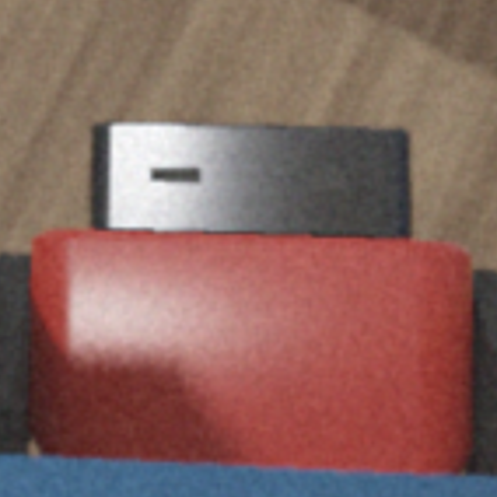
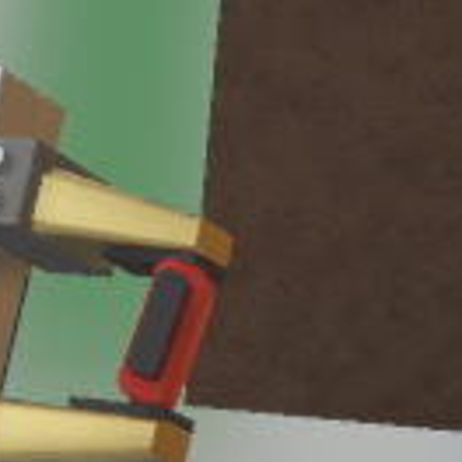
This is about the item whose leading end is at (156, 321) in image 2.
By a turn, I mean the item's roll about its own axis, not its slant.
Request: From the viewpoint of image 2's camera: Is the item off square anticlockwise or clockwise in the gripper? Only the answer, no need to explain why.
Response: Clockwise

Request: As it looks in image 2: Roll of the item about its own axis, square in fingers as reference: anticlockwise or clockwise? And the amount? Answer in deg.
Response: 7 degrees clockwise

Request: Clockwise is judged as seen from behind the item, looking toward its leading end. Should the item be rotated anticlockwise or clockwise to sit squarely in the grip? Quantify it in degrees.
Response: 7 degrees clockwise
